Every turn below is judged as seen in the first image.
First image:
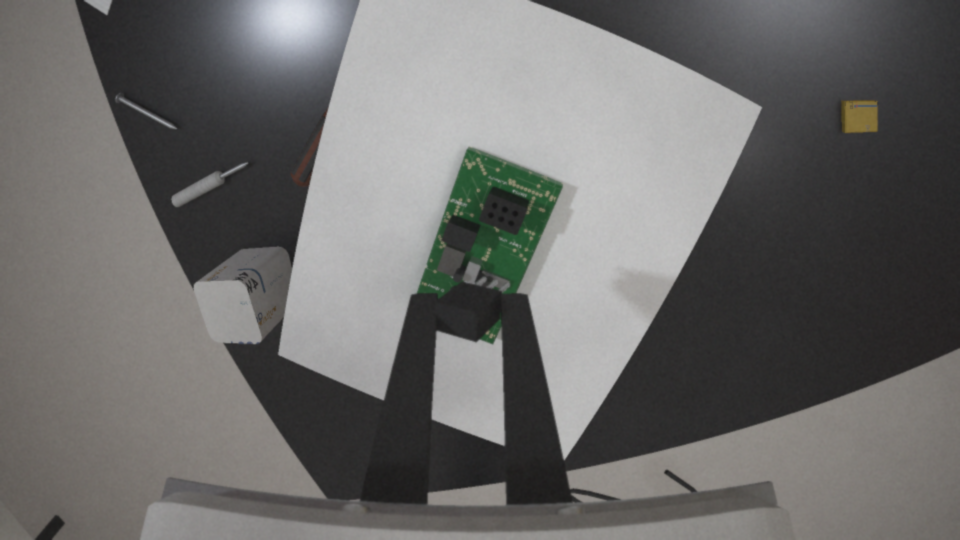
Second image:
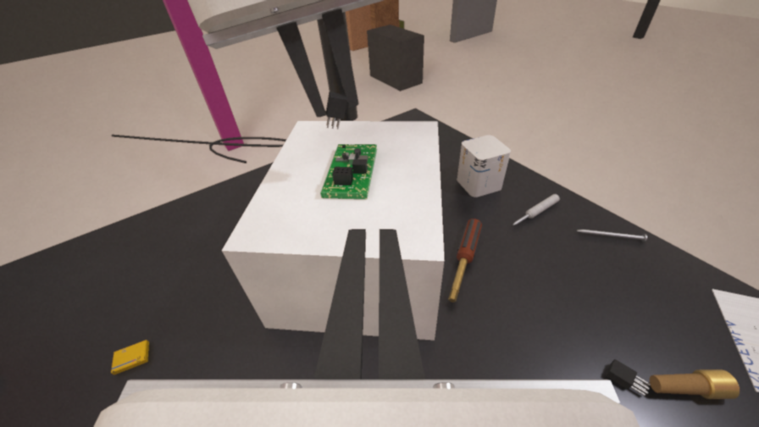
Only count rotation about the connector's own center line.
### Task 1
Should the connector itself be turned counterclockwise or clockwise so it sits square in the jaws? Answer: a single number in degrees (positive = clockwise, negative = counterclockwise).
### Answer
-2.5

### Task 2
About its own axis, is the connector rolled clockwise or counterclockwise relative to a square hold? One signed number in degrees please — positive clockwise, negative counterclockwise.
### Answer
2.5

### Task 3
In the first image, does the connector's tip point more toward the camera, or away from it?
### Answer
away
